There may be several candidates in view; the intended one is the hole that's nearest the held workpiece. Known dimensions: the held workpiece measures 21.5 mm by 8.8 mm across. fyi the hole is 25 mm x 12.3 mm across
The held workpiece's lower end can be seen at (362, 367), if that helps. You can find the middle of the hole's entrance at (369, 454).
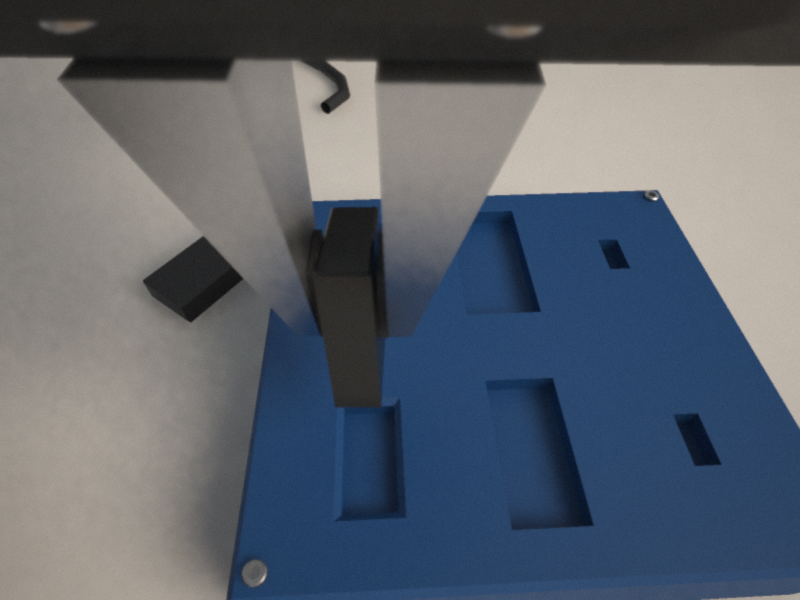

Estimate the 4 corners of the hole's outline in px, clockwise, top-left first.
(343, 405), (394, 402), (398, 510), (340, 513)

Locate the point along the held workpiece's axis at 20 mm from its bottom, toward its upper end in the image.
(354, 291)

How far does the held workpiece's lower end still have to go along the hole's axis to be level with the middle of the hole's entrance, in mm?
20 mm

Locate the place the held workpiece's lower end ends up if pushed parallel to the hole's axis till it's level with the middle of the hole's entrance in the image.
(367, 410)

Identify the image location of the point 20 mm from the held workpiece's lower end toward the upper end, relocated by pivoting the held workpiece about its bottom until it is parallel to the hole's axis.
(355, 309)

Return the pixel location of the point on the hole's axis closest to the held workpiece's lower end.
(363, 415)

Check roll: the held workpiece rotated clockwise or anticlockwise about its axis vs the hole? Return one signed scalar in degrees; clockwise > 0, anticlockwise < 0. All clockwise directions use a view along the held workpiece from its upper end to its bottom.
4

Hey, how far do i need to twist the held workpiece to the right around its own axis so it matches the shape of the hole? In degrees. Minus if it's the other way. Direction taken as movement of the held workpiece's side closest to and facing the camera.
4

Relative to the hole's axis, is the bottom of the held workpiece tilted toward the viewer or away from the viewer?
toward

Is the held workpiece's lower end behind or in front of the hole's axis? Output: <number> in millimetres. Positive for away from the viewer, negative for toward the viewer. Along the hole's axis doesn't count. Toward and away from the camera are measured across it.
11

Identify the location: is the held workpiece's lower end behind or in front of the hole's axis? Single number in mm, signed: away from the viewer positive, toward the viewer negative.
11

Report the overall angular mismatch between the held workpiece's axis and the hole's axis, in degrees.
13
